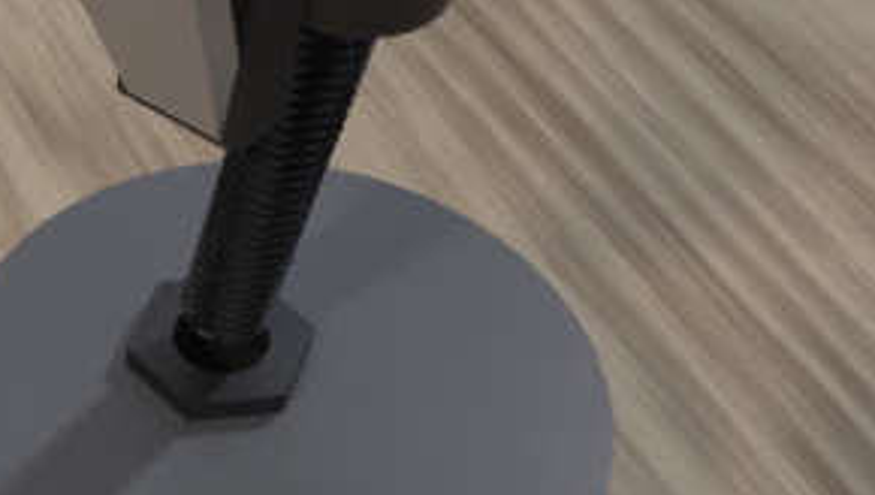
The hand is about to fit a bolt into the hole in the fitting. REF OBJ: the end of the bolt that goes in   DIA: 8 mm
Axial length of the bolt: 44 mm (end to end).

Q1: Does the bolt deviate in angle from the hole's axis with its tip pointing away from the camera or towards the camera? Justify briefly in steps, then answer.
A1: If it were straight, the bolt would be seen about 44° from end-on
It's seen about 41° from end-on
Its top leans 44 - 41 = 3° towards the camera, so its tip points away from the camera
Answer: Away

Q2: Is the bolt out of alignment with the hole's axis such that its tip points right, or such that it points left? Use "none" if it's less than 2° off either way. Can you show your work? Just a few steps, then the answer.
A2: Tip at [224, 310]
30 mm back along its center line: [315, 42]
If it were straight, that would be at [274, 18]
The difference has a component of 44.2 px right
At about 14.35 px/mm, that's 44.2 / 14.35 = 3.1 mm
Its top leans asin(3.1 / 30) = 6° that way, so its tip points left
Answer: Left

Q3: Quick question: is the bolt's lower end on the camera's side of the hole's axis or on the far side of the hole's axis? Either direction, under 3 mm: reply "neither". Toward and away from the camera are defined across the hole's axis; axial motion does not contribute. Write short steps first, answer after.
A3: Tip at [224, 310], hole at [220, 336]
Gap along the axis ≈ 3.6 mm
Pushed straight in, it lands at [219, 338]
Its miss has a component of 1.5 px towards the camera
Scale that way ≈ 8.33 px/mm
Offset = 1.5 / 8.33 = 0.2 mm
Answer: neither
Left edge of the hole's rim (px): [172, 329]
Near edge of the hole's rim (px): [214, 372]
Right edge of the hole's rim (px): [269, 344]
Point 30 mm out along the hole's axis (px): [269, 59]
